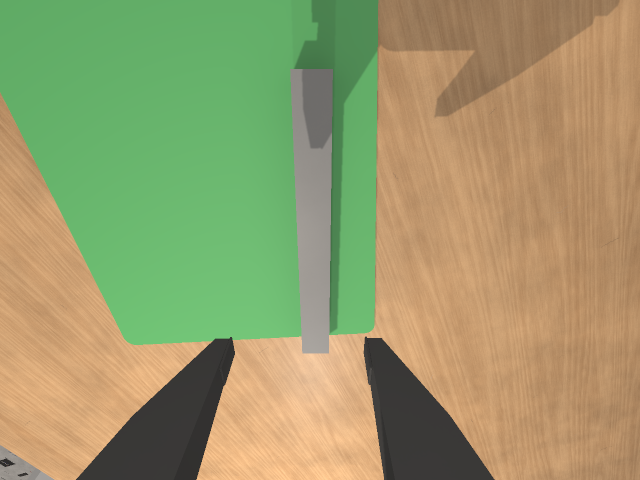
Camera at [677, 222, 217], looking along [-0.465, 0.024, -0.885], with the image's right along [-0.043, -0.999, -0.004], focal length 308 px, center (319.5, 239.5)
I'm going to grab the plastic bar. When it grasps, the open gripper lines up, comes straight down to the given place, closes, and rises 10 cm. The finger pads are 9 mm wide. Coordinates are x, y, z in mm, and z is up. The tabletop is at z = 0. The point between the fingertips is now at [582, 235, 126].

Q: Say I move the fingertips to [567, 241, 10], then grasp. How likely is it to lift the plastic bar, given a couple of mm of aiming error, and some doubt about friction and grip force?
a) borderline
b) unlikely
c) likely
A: c

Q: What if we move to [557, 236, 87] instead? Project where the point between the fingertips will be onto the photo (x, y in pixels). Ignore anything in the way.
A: [304, 324]

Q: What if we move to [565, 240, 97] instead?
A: [294, 325]

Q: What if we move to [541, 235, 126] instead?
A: [305, 408]

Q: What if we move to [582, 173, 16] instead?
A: [395, 224]

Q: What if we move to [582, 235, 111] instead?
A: [301, 319]

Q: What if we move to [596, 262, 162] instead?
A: [190, 407]

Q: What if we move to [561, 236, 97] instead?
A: [304, 330]

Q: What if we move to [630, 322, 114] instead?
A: [58, 232]
